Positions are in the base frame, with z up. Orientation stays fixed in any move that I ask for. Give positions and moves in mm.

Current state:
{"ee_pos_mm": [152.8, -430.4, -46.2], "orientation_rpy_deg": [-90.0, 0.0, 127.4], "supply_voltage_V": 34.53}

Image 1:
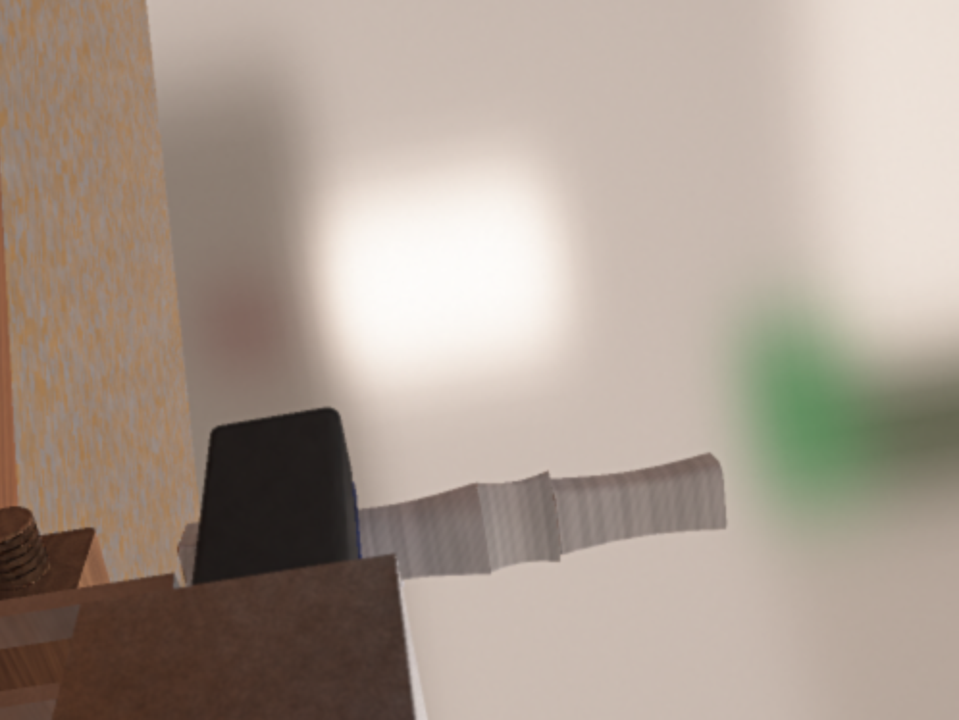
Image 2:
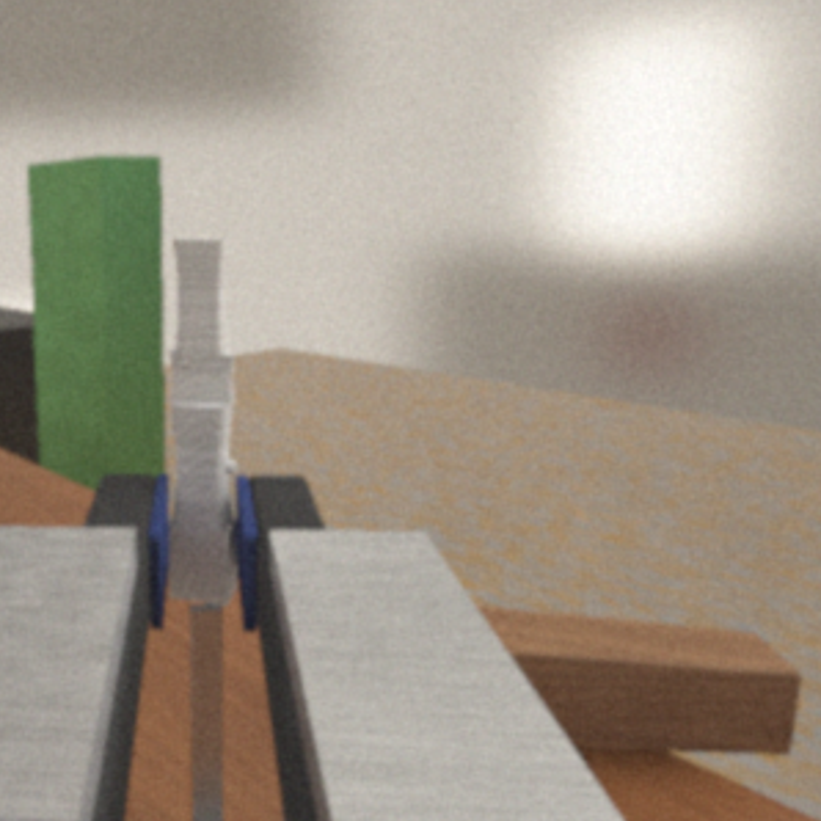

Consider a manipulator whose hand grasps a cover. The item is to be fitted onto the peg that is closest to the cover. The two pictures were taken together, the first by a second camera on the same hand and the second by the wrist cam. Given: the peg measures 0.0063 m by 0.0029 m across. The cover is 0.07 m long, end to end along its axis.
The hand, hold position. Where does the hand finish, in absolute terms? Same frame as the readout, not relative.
[152.8, -430.4, -46.2]

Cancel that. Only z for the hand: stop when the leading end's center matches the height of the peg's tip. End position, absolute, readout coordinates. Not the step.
[152.8, -430.4, -47.5]
